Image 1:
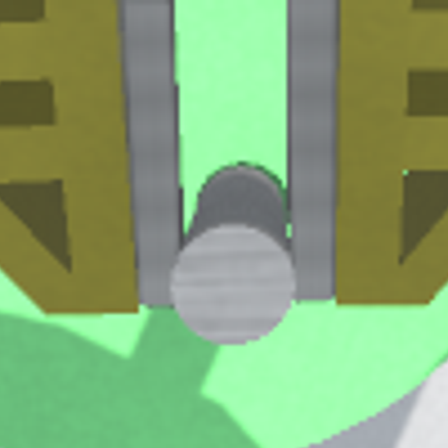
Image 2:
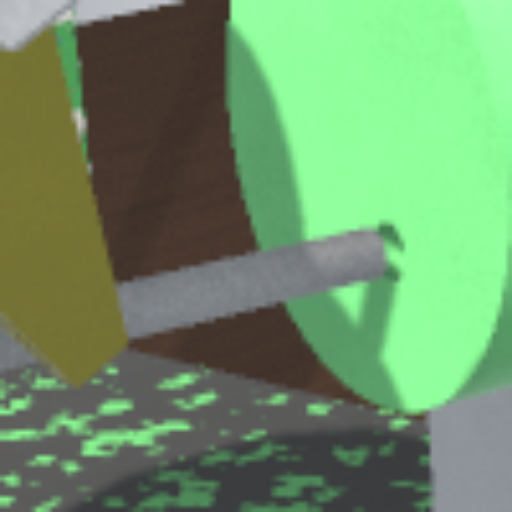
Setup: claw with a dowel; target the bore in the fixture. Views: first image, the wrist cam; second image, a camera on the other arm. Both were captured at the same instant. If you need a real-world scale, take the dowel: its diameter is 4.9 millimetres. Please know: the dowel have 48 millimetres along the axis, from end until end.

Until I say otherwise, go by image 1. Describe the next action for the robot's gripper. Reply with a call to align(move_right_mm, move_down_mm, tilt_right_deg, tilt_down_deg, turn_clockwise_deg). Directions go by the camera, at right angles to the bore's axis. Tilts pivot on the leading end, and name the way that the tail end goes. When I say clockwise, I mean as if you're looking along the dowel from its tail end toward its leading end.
align(0.1, 0.2, 0, 0, 0)
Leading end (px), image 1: (240, 206)
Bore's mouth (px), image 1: (242, 208)
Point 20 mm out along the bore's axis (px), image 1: (241, 230)
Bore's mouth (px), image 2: (389, 251)
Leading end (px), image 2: (373, 252)
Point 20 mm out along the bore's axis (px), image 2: (194, 296)
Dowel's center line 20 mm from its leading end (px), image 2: (176, 299)
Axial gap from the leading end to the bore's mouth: 1.7 mm
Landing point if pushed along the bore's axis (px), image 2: (388, 249)
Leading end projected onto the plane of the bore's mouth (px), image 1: (240, 205)
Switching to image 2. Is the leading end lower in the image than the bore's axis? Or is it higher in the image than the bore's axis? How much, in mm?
Higher, 0.2 mm
